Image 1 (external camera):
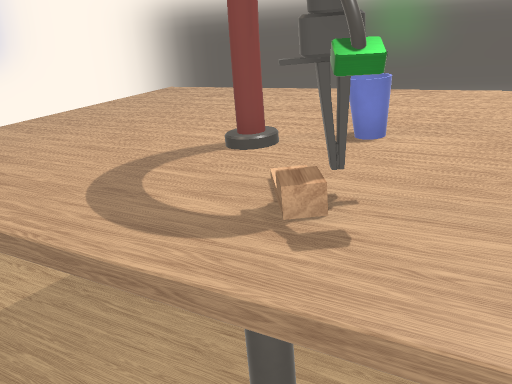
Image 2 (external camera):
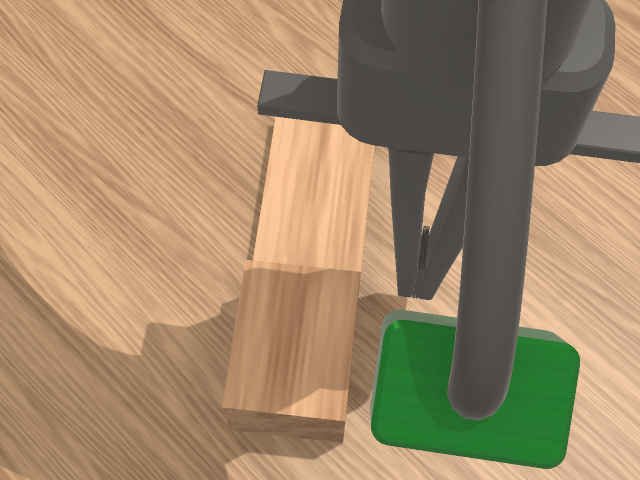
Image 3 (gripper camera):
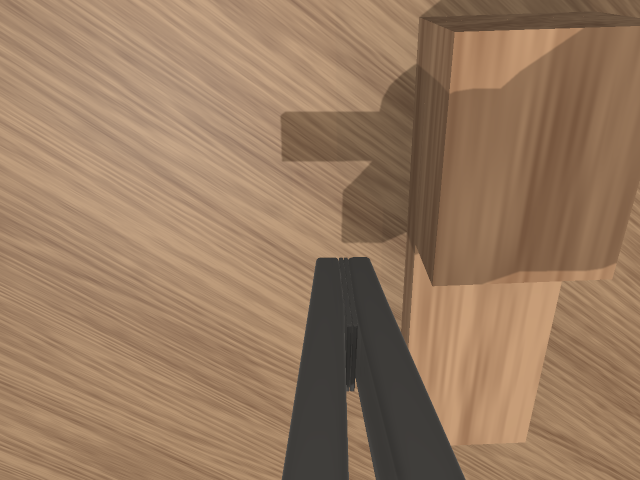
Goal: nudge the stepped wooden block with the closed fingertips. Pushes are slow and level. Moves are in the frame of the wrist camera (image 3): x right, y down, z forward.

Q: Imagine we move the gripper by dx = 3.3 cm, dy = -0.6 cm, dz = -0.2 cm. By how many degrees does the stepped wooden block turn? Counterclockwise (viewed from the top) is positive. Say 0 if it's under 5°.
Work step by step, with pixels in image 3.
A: The push goes from (342, 287) to (464, 268).
In image 3, it goes mostly right.
The center of mass is at (496, 227). Projected to the push's height, it's at (518, 257).
The push's line passes through the center of mass.
Pushing right, through the center of mass, slides it with almost no turn.
Answer: 0
